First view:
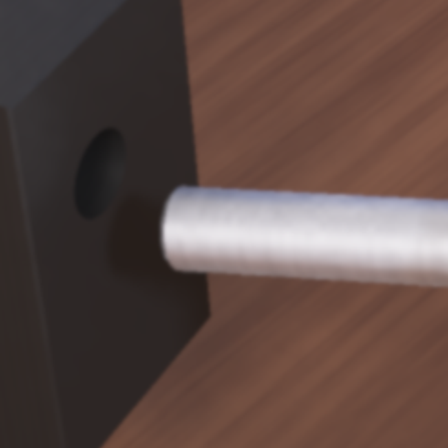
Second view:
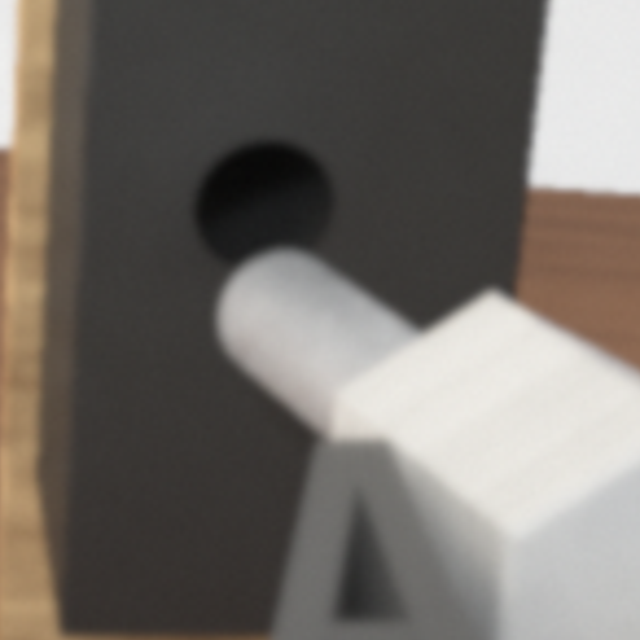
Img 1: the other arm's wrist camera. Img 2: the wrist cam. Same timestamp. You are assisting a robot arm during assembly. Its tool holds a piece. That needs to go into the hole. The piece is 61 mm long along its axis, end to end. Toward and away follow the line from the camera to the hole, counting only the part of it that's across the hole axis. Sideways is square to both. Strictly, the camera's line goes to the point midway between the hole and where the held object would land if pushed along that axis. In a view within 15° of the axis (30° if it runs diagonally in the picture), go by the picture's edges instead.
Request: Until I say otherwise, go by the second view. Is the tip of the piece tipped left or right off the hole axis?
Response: Left
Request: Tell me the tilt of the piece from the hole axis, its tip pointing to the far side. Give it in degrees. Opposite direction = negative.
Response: 3
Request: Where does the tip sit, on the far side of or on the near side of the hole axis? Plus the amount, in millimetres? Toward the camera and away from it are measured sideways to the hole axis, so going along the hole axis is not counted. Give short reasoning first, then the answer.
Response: The second view: tip at (276, 310), hole at (264, 206)
The first view: tip at (174, 228), hole at (100, 173)
Let g be the gap along the axis, d the offset away from the second view's camera, and s the offset to the right in the second view
s ≈ -1.6 mm
In the second view it looks 7.1 mm out along the axis: 0.39 g + 0.92 d + 0.01 s = 7.1
In the first view it looks 9.1 mm out along the axis: 0.88 g + 0.43 d + 0.2 s = 9.1
Solving: g = 8.7 mm, d = 4.0 mm
Final answer: Far side, 4.0 mm
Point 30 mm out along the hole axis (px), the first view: (348, 252)
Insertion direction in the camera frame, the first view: [-0.90, -0.29, 0.32]
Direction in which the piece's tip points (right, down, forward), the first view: [-0.96, -0.07, 0.25]
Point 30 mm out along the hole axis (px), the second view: (324, 379)
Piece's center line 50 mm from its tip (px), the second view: (584, 550)
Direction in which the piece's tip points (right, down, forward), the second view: [-0.21, -0.35, 0.91]
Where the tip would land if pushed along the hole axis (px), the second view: (260, 263)
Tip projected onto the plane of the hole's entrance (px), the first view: (104, 205)
